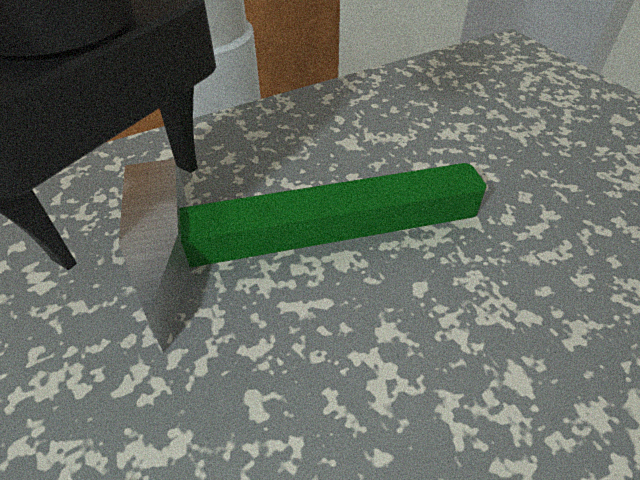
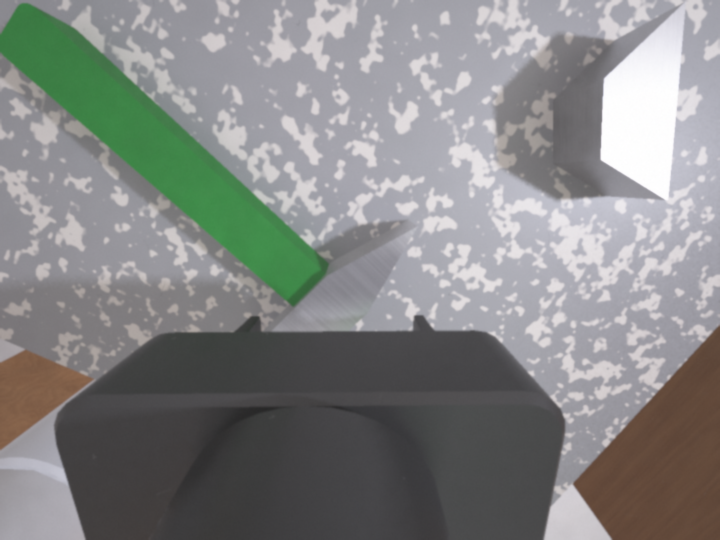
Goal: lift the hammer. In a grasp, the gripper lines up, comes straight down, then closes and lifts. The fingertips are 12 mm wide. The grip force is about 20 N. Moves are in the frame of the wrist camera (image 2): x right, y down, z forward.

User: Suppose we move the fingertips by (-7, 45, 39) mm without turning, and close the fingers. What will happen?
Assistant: The fingers miss it, and close on air.

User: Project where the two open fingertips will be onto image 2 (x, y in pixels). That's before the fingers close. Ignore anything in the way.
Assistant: (269, 389) and (391, 388)

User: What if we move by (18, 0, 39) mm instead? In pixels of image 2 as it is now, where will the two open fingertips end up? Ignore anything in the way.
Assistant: (310, 315) and (432, 315)

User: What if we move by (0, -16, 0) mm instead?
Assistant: (261, 295) and (412, 294)
